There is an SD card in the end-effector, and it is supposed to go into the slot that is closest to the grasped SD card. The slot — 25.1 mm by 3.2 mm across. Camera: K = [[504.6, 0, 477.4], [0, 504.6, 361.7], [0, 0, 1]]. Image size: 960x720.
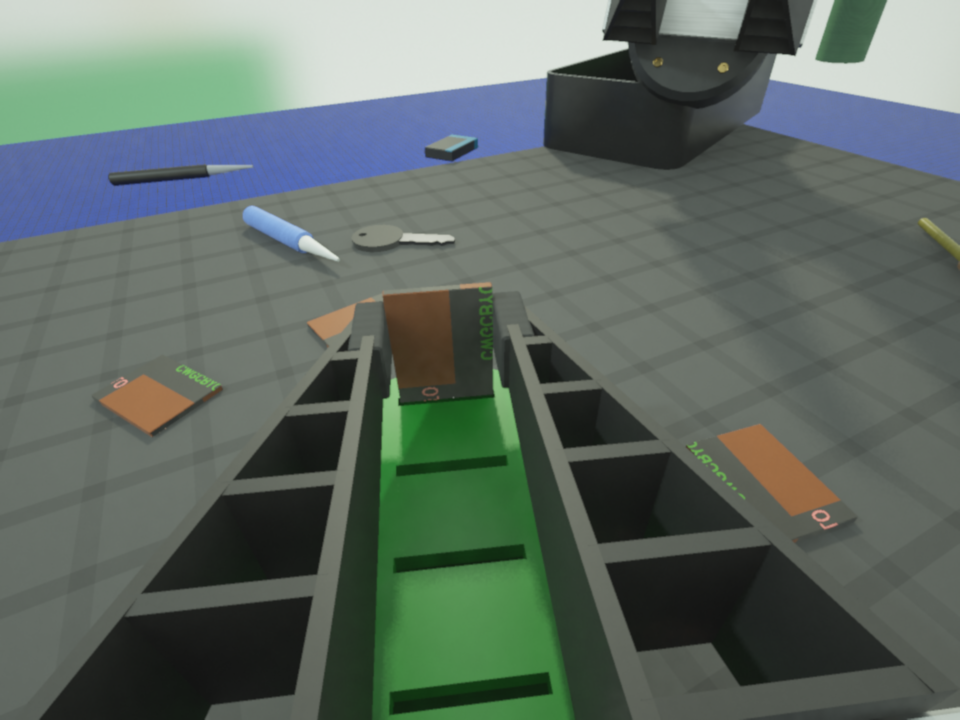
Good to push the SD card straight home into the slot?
Yes. It's lined up and straight, so push it straight in.
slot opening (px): (446, 397)
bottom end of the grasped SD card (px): (447, 396)
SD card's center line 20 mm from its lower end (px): (441, 333)
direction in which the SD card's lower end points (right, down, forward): [0.03, 0.78, 0.62]
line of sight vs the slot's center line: 48°
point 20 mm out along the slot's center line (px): (441, 334)
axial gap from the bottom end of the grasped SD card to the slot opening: 0.2 mm
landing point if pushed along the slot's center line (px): (447, 396)
